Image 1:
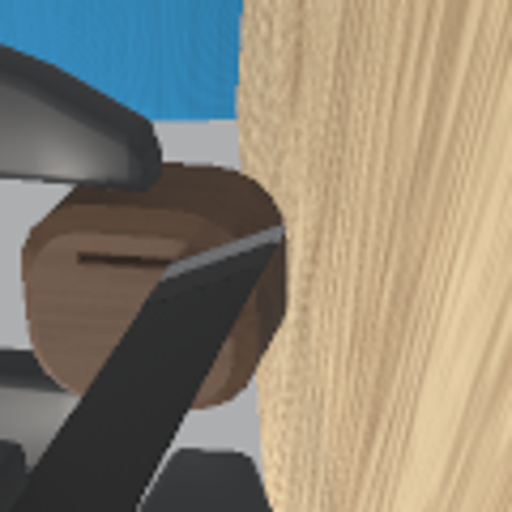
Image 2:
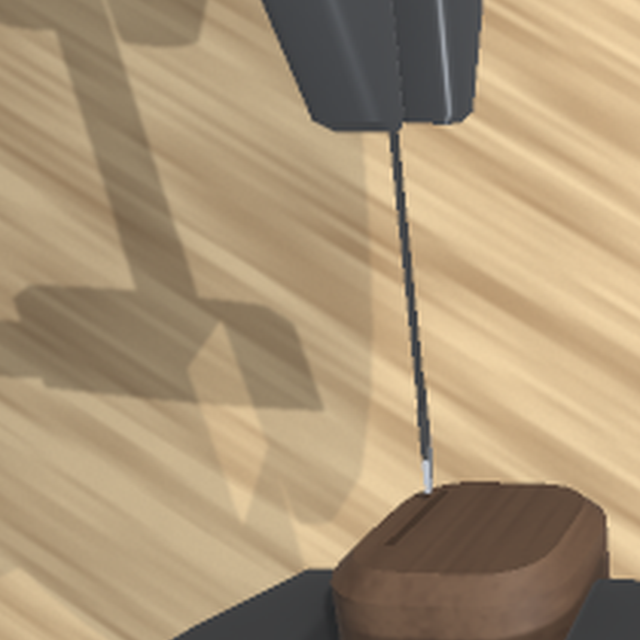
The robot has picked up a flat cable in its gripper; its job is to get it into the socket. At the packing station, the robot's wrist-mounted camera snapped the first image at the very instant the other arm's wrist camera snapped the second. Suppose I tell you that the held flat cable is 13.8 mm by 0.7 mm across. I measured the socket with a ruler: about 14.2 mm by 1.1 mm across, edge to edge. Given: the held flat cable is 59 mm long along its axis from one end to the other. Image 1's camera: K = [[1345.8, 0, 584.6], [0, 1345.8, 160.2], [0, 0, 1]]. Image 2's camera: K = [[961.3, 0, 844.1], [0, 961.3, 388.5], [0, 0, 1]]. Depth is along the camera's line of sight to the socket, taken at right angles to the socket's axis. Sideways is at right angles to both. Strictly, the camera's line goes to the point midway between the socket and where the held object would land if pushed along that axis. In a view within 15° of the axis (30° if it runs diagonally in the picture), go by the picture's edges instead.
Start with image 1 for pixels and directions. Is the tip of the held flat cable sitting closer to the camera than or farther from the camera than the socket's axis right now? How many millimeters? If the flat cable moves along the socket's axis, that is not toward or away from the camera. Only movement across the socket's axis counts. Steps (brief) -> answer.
Image 1: tip at (227, 247), socket at (142, 262)
Image 2: tip at (429, 472), socket at (417, 514)
Let g be the gap along the axis, d the offset away from image 1's camera, and s the offset to the right in image 1
s ≈ 6.3 mm
In image 1 it looks -6.6 mm out along the axis: 0.55 g + 0.84 d - 0.03 s = -6.6
In image 2 it looks 4.9 mm out along the axis: 0.91 g - 0.36 d + 0.18 s = 4.9
Solving: g = 0.9 mm, d = -8.2 mm
Answer: closer, 8.2 mm

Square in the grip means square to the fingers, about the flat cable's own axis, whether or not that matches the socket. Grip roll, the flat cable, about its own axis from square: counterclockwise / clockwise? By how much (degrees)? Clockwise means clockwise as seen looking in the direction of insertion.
counterclockwise, 22°

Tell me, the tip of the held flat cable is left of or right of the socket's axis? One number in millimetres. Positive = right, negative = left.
6.3

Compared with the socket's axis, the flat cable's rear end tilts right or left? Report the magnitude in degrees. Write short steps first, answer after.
Tip at (227, 247)
30 mm back along its center line: (139, 392)
If it were straight, that would be at (126, 391)
The difference has a component of 10.9 px right
At about 11.4 px/mm, that's 10.9 / 11.4 = 1.0 mm
Its rear end leans asin(1.0 / 30) = 2° that way, so its tip points left
Answer: right, 2°

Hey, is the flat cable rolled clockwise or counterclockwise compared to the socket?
counterclockwise

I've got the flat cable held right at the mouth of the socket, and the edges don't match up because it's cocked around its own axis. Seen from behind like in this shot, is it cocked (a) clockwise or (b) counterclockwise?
b
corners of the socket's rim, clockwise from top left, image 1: (79, 253), (205, 262), (206, 271), (80, 263)
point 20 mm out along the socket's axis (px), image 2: (395, 344)
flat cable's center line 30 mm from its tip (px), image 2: (403, 226)
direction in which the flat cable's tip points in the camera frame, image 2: [-0.02, 0.96, 0.28]
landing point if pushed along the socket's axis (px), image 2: (429, 478)
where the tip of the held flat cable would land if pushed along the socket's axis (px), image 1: (229, 244)

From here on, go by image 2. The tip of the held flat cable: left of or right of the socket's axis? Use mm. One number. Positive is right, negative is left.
1.8

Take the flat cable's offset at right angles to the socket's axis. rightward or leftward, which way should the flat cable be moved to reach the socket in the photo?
leftward
